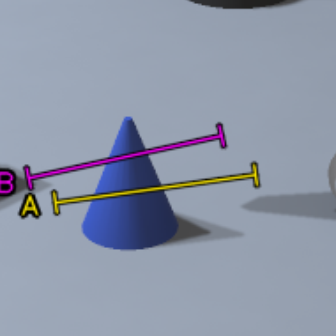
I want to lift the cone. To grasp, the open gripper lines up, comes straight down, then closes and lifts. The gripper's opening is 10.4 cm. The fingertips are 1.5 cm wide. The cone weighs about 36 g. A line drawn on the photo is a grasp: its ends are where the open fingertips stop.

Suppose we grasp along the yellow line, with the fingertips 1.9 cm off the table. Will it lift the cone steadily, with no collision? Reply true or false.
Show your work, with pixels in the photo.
Open fingertips: (55, 202) and (255, 174)
Way in: clear.
The fingers overlap it by 4.0 cm from their tips.
Width at the pads: 3.3 cm
Once gripped, the pads press on it about 20° from head-on.
Weight: about 36 g
Center of mass: (129, 197), 0.1 cm horizontally from the middle of where it's gripped
The pads can hold that.
Answer: true
